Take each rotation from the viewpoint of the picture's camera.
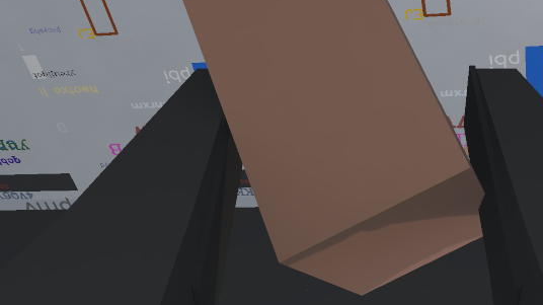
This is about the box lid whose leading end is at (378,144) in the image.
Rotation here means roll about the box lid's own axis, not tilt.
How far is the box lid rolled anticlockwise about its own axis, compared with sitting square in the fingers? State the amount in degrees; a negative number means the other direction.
23.2
